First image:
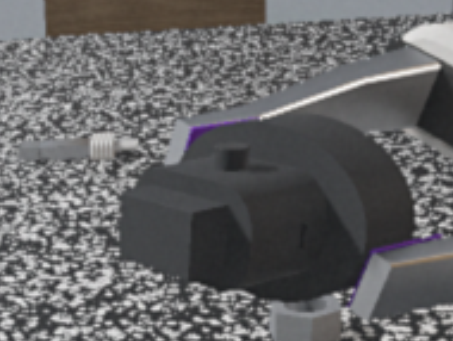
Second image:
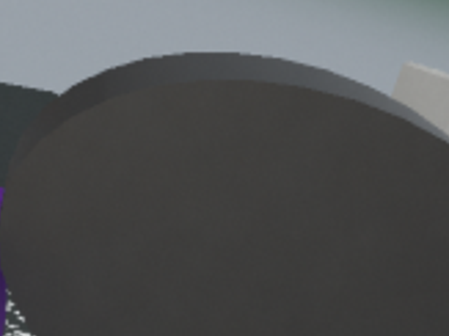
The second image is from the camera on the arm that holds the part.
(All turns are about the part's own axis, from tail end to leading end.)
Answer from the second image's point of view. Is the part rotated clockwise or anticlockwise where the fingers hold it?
clockwise
